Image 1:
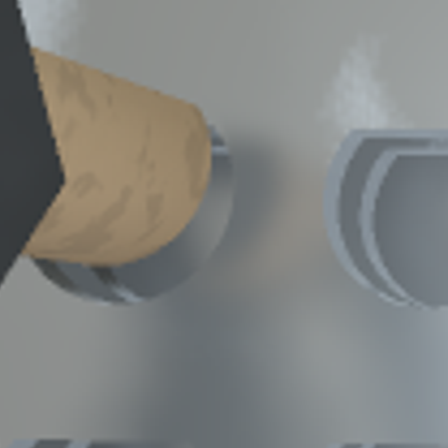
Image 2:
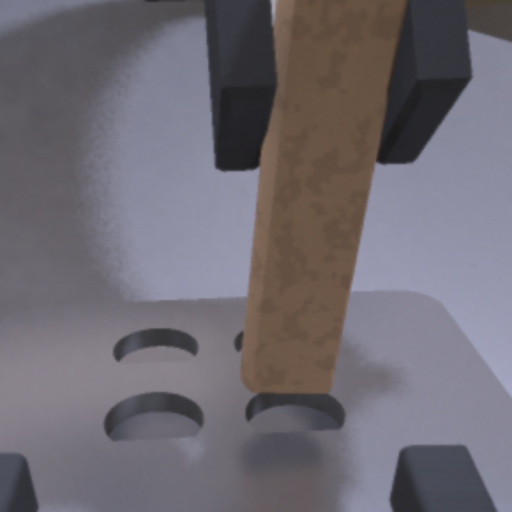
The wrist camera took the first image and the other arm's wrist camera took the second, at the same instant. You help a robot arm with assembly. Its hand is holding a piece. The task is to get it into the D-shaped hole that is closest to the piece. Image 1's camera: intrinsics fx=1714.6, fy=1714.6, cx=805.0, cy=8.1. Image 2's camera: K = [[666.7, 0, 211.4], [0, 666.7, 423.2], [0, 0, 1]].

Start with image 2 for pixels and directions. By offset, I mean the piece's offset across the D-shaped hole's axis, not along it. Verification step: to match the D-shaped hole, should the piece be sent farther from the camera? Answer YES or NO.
YES
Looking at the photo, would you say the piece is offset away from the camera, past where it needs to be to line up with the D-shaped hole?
No
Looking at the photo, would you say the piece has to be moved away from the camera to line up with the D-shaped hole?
Yes
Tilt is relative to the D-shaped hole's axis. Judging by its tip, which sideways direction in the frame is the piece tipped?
Left
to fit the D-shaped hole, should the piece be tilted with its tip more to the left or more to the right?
right
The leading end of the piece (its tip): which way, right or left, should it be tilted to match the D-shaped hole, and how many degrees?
Right, 5°
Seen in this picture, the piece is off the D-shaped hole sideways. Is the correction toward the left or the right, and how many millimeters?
Toward the right, 2.4 mm
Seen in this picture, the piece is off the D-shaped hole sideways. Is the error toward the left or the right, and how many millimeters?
Toward the left, 2.4 mm
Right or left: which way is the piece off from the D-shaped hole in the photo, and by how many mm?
Left, 2.4 mm
